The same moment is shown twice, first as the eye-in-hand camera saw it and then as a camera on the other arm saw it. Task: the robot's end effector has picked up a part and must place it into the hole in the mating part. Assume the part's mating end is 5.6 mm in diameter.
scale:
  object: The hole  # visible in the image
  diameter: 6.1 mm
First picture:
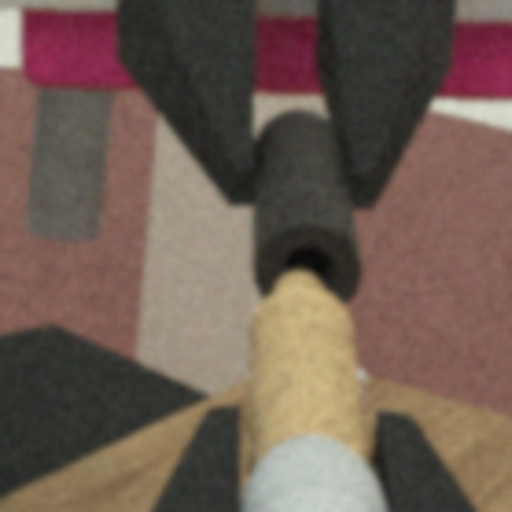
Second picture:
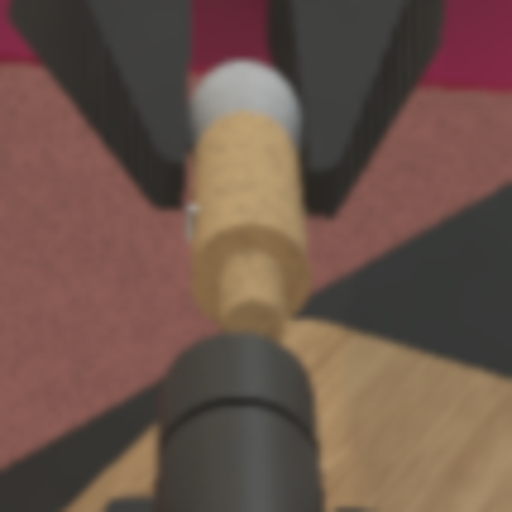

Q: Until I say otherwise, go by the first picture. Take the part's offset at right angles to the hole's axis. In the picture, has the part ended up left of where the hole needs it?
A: Yes
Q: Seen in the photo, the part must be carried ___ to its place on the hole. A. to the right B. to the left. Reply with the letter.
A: A
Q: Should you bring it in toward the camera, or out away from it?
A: Out away from it
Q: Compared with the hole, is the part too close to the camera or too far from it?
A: Too close
